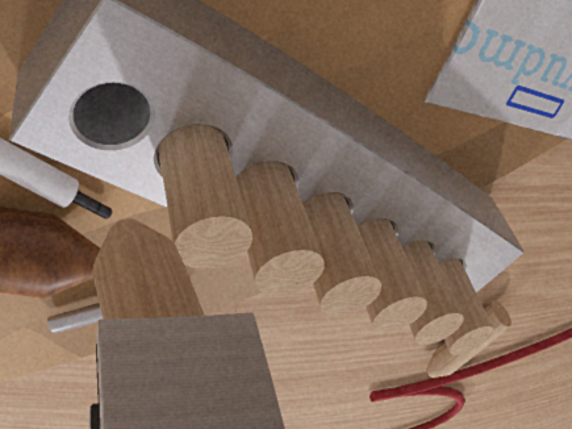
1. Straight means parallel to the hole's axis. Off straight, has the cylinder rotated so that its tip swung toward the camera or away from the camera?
Away from the camera

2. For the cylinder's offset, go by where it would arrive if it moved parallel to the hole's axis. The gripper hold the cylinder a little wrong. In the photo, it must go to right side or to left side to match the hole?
Left side

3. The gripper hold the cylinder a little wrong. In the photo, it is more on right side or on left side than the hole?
Right side

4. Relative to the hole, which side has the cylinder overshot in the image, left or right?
Right

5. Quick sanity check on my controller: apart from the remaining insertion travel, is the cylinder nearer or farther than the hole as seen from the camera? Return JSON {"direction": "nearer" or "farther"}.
{"direction": "farther"}

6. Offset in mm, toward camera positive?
-7.2 mm

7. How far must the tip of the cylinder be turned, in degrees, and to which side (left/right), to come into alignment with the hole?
8 degrees, right
